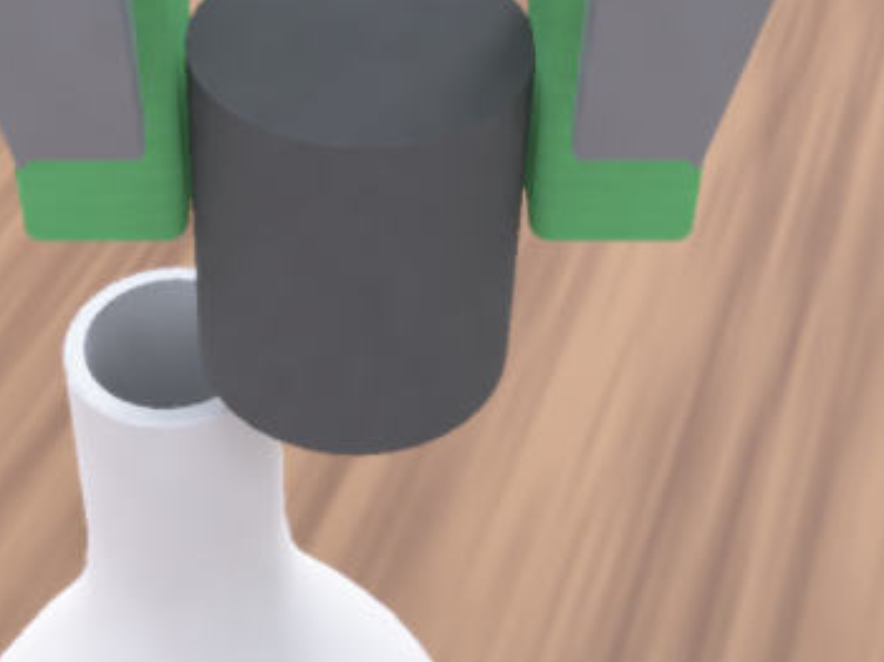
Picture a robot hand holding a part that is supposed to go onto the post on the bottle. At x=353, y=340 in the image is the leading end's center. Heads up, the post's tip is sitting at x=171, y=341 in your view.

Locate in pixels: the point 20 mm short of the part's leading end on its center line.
x=360, y=53

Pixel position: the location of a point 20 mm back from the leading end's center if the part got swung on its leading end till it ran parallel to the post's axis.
x=355, y=63

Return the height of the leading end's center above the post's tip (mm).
0.5 mm

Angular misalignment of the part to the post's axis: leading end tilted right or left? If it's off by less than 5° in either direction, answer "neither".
neither

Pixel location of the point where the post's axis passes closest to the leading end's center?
x=171, y=335

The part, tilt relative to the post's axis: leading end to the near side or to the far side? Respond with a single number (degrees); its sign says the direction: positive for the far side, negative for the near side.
-2

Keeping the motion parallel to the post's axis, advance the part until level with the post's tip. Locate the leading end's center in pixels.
x=353, y=346

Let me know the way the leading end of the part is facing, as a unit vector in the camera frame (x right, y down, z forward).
[-0.02, 0.81, 0.58]

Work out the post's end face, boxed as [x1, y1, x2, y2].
[63, 265, 278, 424]

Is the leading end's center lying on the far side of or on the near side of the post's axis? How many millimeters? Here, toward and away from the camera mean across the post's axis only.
near side, 1.1 mm

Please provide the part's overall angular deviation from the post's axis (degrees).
2°
